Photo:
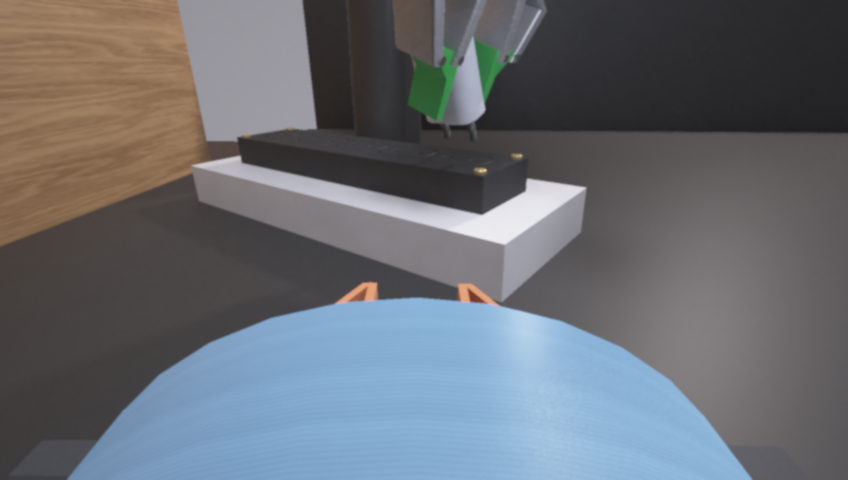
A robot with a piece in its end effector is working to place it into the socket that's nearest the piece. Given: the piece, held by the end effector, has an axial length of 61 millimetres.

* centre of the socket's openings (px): (460, 158)
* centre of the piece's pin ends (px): (460, 138)
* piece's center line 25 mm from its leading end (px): (452, 99)
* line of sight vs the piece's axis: 63°

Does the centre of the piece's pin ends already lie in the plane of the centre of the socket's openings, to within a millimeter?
no
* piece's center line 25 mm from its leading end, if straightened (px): (461, 95)
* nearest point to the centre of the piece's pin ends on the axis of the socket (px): (461, 138)
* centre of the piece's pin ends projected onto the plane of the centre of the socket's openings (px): (460, 158)

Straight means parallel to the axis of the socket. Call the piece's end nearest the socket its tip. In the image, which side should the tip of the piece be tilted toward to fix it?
Left

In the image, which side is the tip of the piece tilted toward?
Right

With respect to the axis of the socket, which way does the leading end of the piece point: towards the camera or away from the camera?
away

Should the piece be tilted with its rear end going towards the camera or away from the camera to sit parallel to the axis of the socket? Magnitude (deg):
away, 18°

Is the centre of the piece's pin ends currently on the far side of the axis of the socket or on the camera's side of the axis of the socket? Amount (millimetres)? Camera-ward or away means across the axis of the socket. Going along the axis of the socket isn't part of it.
Hard to tell from this view: probably between 6.0 mm to the camera's side and 6.0 mm to the far side. I'd look again from closer, or from another side.
